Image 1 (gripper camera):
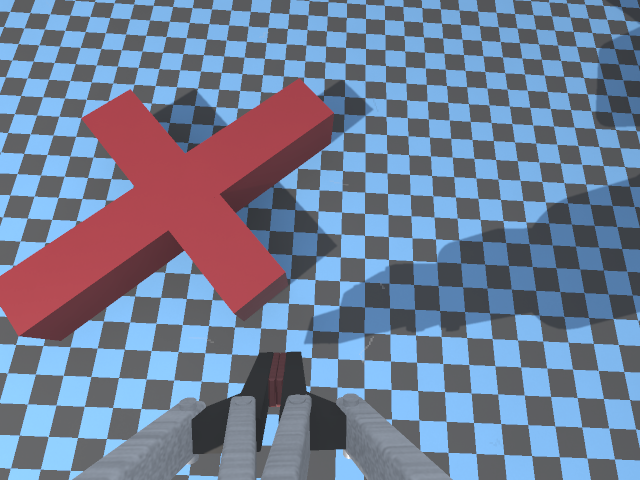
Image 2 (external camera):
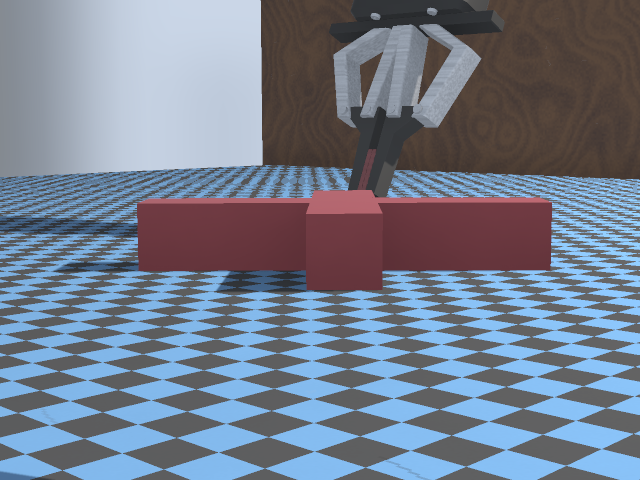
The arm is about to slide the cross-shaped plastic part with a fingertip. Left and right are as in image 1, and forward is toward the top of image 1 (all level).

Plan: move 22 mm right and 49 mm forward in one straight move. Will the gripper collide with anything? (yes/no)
no
